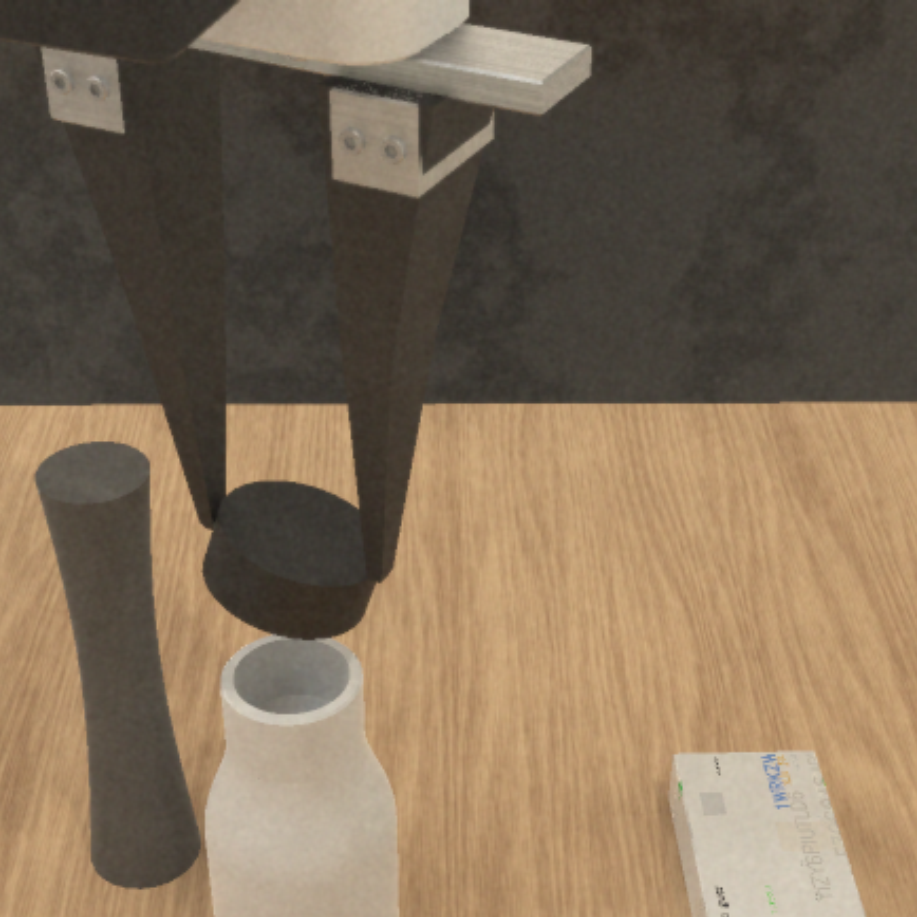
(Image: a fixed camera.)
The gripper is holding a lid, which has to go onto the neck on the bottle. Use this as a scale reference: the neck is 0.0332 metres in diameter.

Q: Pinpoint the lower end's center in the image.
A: (285, 585)

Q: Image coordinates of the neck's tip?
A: (291, 675)

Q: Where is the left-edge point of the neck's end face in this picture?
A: (223, 680)

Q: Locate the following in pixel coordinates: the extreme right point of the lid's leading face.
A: (366, 599)

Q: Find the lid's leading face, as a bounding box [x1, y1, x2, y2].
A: [202, 533, 366, 640]

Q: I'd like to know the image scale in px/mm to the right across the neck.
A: 4.3

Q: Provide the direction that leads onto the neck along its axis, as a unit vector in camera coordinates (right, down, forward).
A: [-0.01, 0.82, 0.57]

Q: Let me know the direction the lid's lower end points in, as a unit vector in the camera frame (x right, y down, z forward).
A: [-0.32, 0.80, 0.51]

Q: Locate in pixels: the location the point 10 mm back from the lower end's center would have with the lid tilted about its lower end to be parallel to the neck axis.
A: (282, 549)

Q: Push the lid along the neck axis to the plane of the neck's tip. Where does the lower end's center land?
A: (291, 674)

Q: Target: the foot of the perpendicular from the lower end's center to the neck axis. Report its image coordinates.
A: (285, 585)

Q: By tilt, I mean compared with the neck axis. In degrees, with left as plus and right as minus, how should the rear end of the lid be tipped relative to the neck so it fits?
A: +18°

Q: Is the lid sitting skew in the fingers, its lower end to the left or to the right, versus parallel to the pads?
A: Left
